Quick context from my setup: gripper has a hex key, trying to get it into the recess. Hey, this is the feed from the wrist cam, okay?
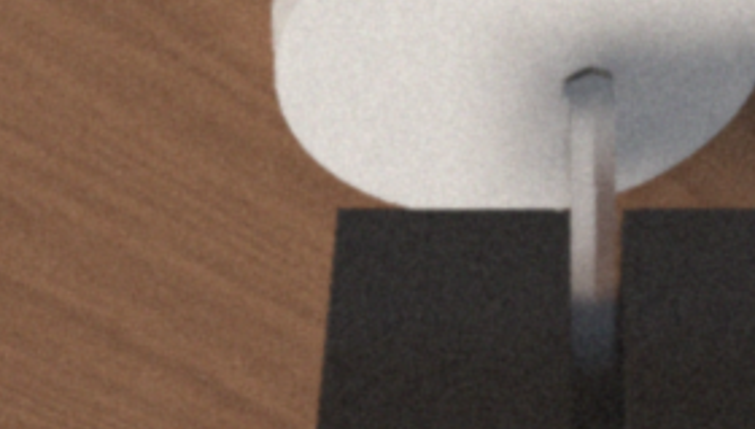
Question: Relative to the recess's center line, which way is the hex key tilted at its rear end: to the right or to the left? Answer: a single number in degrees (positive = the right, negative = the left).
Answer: -8

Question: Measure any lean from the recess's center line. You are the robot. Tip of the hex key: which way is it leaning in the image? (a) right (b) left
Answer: a

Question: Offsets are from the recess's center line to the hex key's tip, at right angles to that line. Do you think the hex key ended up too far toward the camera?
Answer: Yes

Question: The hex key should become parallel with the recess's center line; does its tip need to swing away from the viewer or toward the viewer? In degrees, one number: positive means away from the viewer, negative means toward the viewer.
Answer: -1

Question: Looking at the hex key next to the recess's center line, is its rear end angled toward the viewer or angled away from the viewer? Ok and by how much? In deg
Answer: toward, 1 degree

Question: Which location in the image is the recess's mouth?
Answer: [588, 87]

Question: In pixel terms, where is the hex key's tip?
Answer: [592, 87]

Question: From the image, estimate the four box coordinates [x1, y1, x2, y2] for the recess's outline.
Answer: [564, 69, 613, 104]

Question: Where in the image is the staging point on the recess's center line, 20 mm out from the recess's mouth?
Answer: [633, 307]

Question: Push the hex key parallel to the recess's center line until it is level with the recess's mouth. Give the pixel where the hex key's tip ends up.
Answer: [589, 72]
